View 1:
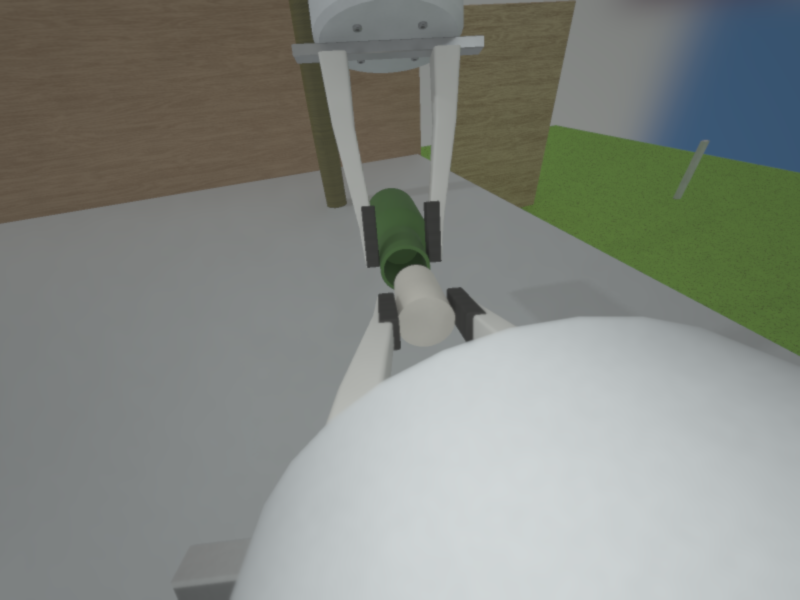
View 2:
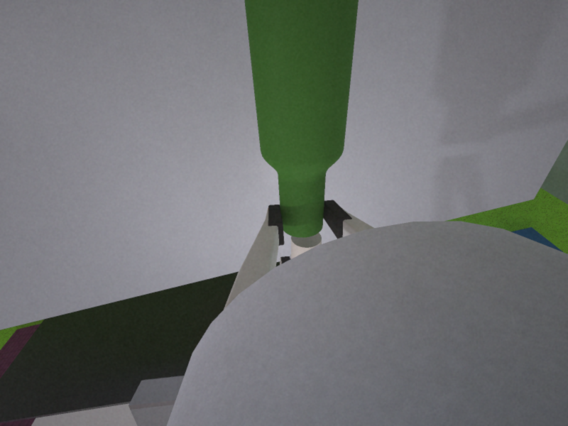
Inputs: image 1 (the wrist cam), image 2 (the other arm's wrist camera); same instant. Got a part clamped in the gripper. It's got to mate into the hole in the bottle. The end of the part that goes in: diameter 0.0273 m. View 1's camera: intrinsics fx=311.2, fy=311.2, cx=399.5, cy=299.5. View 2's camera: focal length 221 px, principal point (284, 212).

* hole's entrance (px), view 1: (405, 269)
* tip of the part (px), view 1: (415, 284)
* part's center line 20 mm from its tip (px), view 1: (419, 300)
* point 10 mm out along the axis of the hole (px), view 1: (407, 275)
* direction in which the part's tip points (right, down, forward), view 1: [-0.09, -0.49, 0.87]
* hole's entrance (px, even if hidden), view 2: (301, 224)
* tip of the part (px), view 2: (306, 237)
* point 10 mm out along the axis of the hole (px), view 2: (301, 234)
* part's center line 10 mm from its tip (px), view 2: (306, 246)
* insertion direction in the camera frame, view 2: [-0.05, -0.84, -0.54]
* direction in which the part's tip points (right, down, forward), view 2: [-0.05, -0.84, -0.54]
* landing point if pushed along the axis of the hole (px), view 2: (306, 221)
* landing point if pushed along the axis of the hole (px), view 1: (411, 273)

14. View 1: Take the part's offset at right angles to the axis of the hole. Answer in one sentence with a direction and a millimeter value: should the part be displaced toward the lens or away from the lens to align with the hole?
It should be displaced 4.1 mm toward the lens.

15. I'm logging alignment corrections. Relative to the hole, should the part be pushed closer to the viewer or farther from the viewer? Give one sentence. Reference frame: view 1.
It should be pushed closer to the viewer.

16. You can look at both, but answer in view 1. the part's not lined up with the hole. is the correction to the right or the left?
to the left

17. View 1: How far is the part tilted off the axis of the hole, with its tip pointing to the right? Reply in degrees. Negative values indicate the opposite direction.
0
